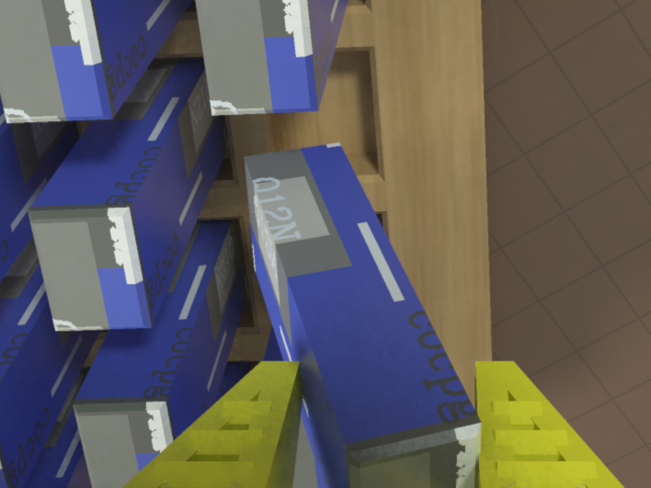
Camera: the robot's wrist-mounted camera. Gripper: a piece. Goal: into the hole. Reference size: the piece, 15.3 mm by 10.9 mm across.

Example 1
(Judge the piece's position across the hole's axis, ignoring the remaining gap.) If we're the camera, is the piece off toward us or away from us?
toward us

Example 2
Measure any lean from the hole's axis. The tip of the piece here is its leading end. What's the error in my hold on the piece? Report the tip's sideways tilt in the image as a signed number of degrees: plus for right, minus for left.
-19.2°

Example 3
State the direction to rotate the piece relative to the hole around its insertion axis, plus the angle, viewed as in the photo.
counterclockwise, 2.3°

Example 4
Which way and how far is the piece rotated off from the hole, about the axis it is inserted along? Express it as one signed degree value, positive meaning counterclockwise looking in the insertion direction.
-2.3°
